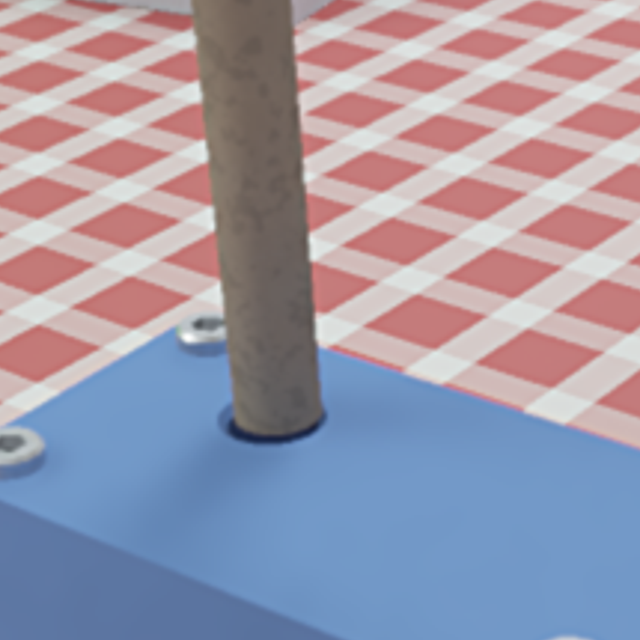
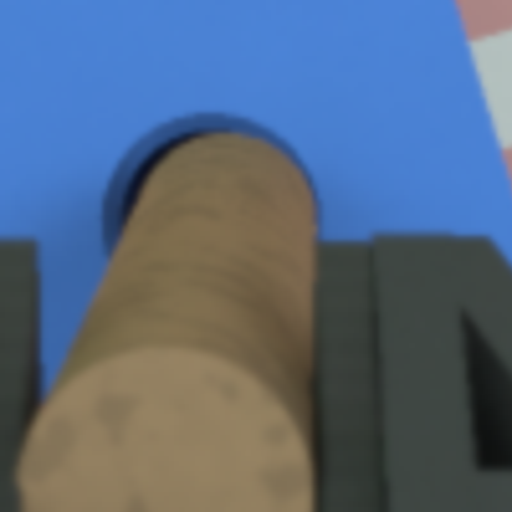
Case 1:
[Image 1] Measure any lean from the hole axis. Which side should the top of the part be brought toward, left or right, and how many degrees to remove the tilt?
Right, 2°
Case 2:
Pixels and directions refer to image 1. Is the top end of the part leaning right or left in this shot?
Left.
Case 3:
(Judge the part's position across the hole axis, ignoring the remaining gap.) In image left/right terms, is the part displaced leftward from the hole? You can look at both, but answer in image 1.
No
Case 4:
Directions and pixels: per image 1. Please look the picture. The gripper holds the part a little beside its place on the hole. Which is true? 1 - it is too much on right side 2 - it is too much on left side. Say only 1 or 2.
1
